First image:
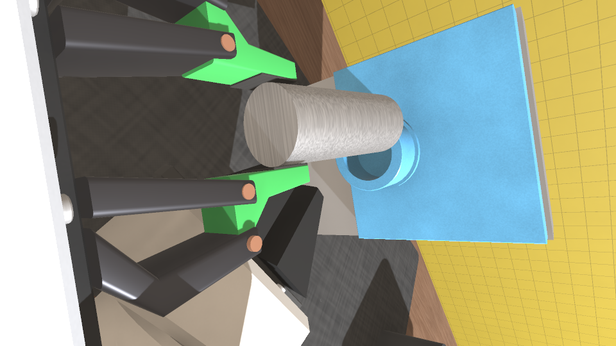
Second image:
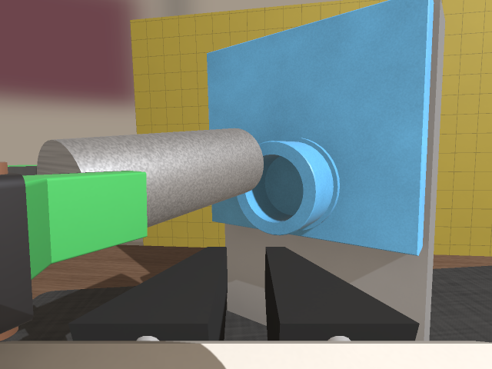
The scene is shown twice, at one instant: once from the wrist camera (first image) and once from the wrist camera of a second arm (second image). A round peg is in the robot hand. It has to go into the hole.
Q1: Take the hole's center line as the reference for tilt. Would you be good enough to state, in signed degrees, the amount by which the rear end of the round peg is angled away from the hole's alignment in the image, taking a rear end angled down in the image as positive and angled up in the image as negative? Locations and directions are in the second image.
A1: +5.1°

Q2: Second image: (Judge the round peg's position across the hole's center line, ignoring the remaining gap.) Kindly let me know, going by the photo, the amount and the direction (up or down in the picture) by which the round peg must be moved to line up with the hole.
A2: Down, 15 mm

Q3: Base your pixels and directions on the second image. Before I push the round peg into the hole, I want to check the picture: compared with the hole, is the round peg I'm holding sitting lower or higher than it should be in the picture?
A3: higher

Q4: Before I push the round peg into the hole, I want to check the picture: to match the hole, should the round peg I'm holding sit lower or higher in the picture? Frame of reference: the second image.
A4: lower

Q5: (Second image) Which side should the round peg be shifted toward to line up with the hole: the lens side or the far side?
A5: the lens side

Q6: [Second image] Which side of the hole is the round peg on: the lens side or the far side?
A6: the far side

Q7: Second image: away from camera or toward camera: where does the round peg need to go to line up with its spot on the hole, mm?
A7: toward camera, 13 mm
